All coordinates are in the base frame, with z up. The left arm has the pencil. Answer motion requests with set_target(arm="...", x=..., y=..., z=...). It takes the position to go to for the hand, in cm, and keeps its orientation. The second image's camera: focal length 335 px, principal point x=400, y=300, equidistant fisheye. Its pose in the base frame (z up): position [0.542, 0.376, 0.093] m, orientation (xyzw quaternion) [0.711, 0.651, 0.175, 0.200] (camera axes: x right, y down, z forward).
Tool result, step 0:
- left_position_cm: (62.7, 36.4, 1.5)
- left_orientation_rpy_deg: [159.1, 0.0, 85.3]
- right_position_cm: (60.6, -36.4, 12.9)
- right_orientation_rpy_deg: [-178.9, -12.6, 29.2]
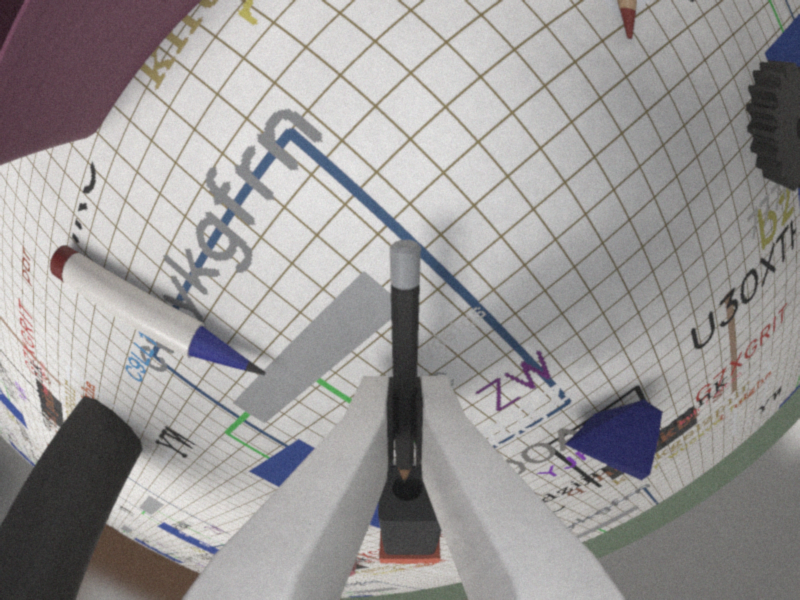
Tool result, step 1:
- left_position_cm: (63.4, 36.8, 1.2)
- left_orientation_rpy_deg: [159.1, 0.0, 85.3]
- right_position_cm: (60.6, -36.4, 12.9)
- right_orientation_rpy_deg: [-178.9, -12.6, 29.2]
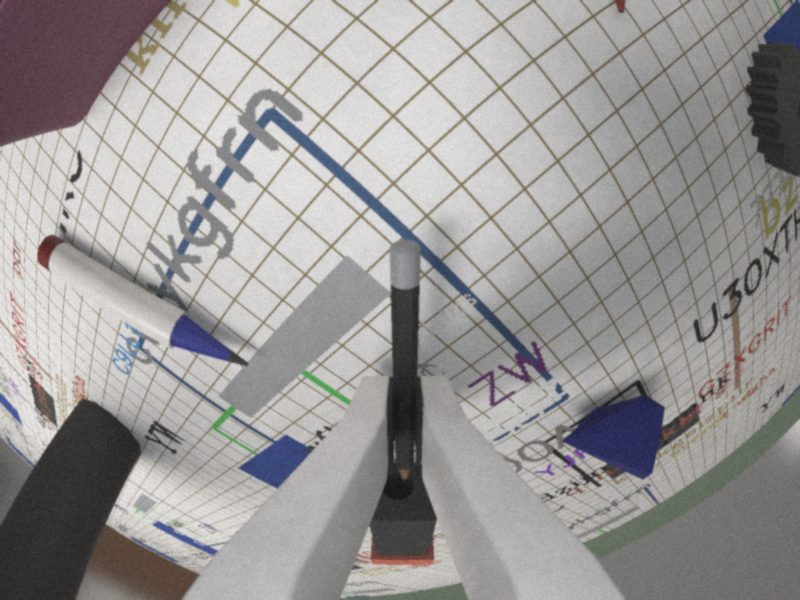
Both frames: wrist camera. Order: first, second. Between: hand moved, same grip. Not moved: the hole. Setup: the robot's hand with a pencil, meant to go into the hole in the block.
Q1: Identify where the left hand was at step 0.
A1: (62.7, 36.4, 1.5)
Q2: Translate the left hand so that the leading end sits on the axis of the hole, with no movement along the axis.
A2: set_target(arm="left", x=63.4, y=36.5, z=1.1)
